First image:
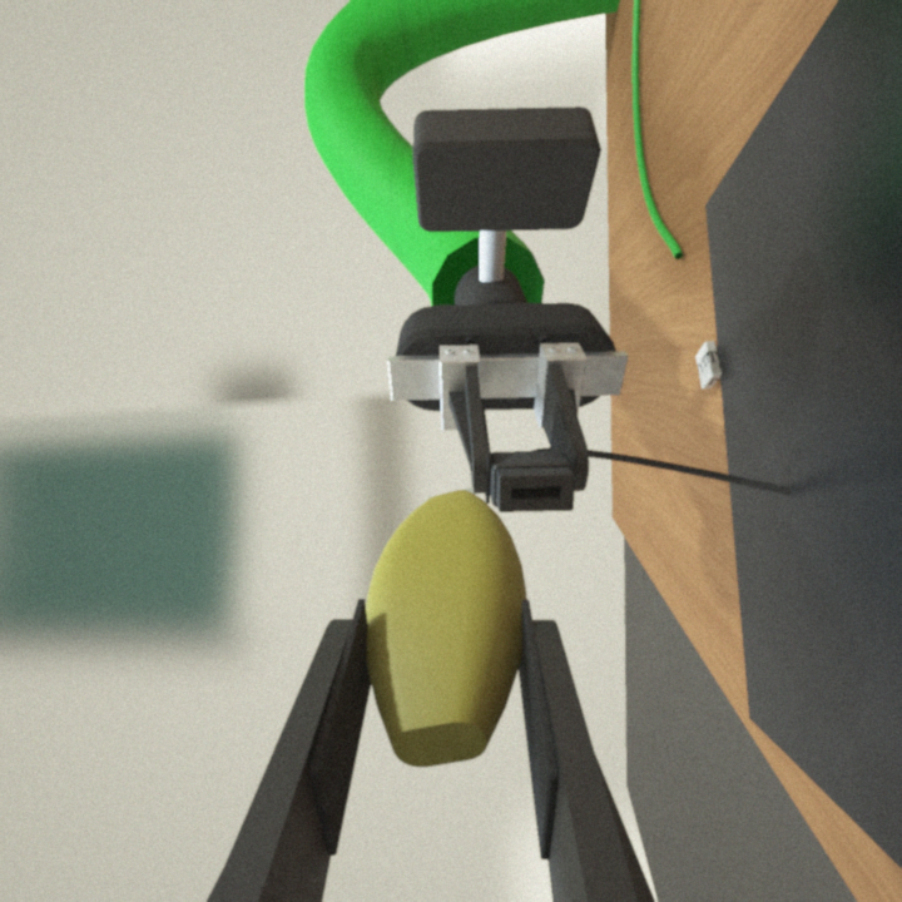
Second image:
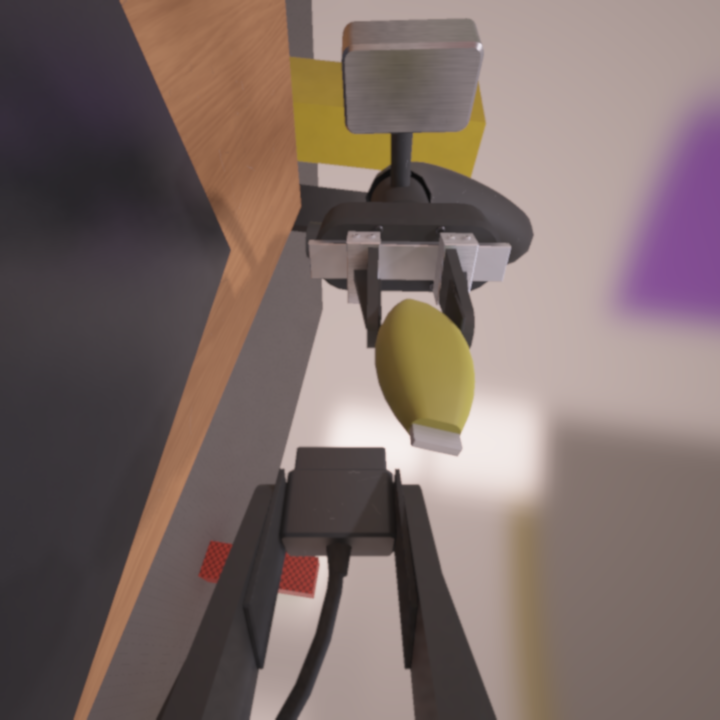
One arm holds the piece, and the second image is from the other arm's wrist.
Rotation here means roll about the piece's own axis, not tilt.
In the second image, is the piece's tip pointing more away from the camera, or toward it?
toward

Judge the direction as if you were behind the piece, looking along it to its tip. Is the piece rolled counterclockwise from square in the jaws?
yes
